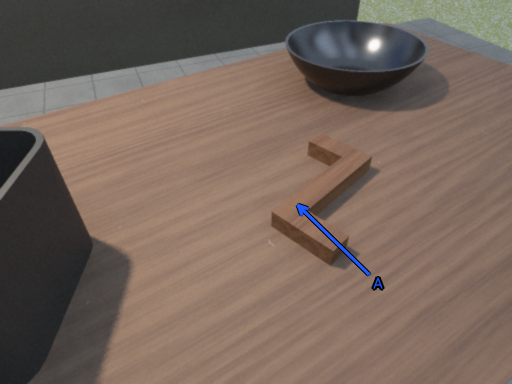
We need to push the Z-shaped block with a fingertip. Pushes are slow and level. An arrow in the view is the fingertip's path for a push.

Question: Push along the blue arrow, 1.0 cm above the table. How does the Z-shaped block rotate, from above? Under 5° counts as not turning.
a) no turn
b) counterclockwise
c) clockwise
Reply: c
